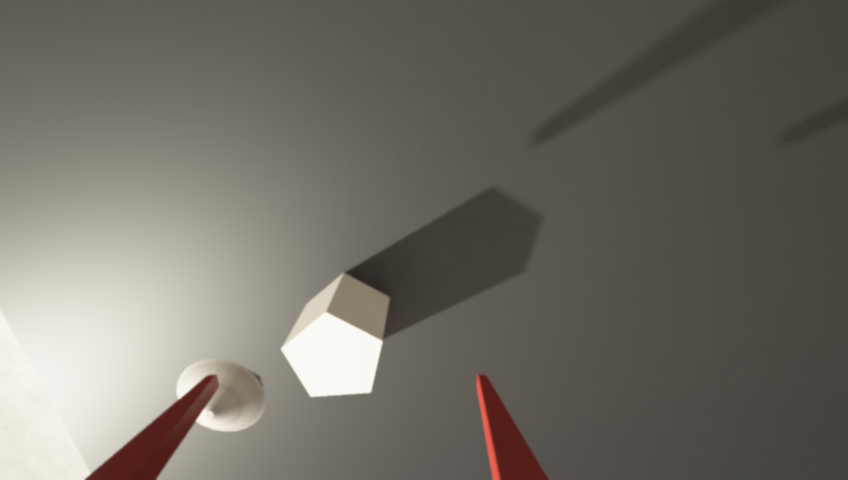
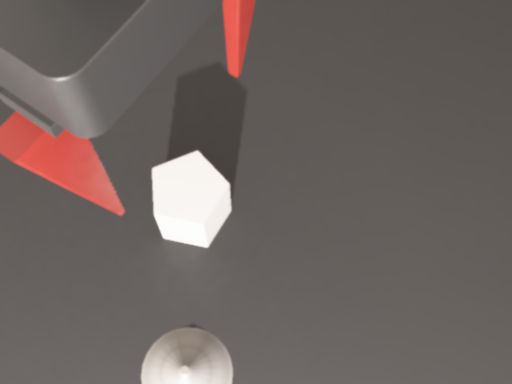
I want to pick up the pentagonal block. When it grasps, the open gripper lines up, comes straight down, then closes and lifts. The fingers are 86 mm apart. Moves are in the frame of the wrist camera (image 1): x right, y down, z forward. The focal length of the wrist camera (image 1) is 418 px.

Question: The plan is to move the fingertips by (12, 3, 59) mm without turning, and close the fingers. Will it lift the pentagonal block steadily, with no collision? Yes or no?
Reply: No

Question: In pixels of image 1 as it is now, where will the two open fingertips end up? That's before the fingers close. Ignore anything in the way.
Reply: (305, 344) and (487, 344)

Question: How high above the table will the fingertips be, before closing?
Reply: 9 mm

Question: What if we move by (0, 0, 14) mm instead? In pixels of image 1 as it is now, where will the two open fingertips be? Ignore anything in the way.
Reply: (236, 367) and (472, 367)

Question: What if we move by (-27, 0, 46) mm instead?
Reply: (209, 345) and (403, 345)

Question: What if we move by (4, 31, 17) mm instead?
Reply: (252, 448) and (483, 448)
